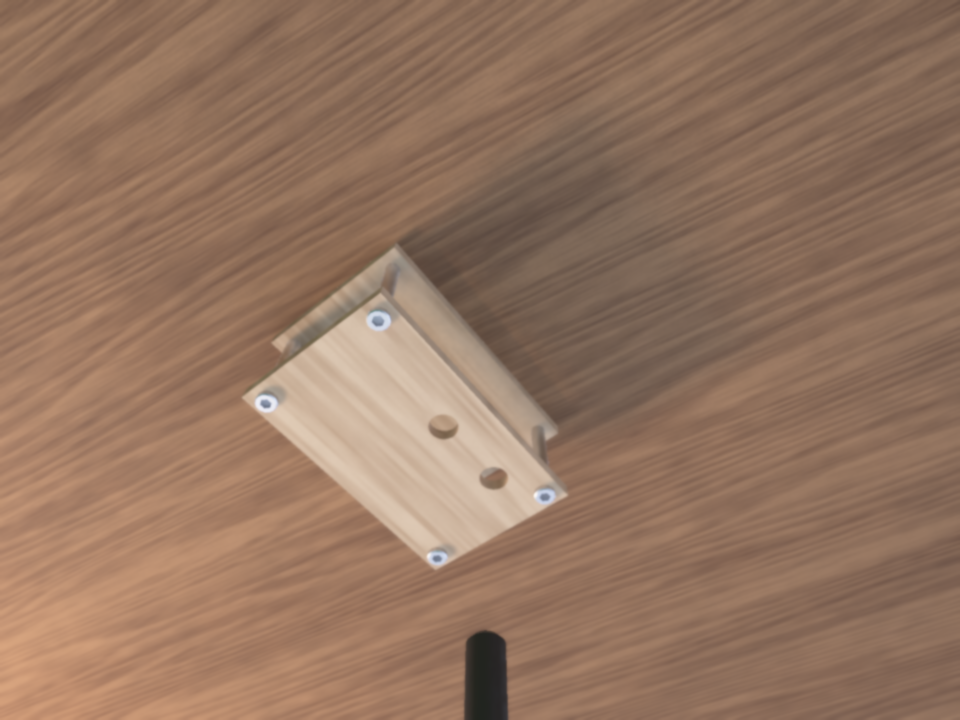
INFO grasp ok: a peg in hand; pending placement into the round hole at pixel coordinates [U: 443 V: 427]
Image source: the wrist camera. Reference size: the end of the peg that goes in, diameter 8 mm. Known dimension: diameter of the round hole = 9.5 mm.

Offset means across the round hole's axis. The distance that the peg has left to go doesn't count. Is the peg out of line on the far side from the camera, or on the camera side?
On the camera side, 12 mm.
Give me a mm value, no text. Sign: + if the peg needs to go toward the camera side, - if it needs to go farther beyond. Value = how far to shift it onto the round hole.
-12
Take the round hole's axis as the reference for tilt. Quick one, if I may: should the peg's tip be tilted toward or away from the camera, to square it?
Away
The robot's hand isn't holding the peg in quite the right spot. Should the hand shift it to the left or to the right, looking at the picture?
It should shift it to the left.
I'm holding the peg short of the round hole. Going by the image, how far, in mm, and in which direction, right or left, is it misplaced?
12 mm, right
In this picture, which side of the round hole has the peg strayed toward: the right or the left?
It has strayed toward the right.
